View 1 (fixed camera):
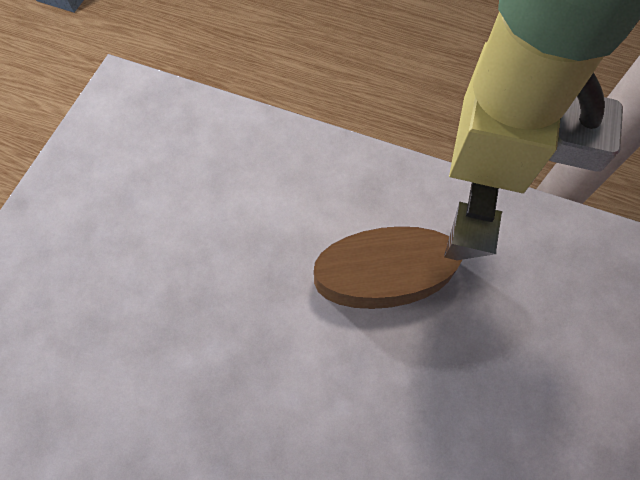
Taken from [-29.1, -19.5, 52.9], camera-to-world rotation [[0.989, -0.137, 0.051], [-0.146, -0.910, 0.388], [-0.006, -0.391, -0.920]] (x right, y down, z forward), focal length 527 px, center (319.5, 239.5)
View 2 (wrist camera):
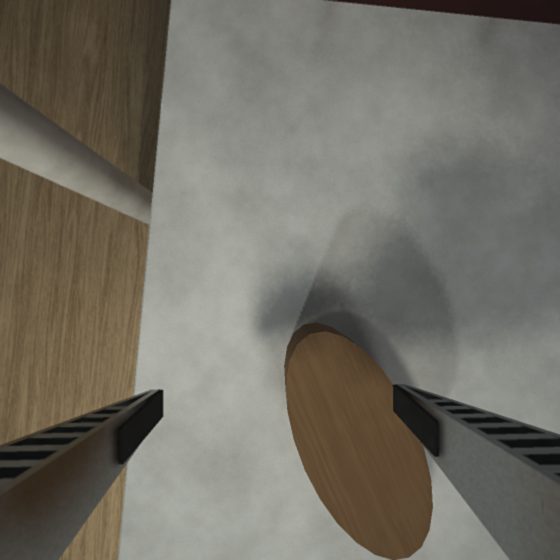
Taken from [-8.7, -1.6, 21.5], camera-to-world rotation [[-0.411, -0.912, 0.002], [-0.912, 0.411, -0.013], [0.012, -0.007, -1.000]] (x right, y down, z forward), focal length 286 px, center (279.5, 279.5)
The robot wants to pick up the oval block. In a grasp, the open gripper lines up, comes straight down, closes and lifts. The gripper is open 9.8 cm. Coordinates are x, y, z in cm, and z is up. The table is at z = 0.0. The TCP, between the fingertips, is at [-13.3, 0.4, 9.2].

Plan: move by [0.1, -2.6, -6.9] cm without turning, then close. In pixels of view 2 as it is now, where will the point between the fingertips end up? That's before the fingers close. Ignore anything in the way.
[312, 340]

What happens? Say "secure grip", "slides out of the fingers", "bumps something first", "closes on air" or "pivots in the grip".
slides out of the fingers

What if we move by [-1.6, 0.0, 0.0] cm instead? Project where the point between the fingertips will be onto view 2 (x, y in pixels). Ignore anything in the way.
[294, 434]

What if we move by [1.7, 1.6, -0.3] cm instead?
[228, 378]

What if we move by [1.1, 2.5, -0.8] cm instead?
[218, 393]

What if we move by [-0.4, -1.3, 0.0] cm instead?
[309, 396]

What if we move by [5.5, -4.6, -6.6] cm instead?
[306, 253]

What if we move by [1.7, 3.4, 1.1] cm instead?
[181, 407]

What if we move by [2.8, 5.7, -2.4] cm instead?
[153, 377]

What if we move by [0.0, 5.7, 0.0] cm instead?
[157, 455]
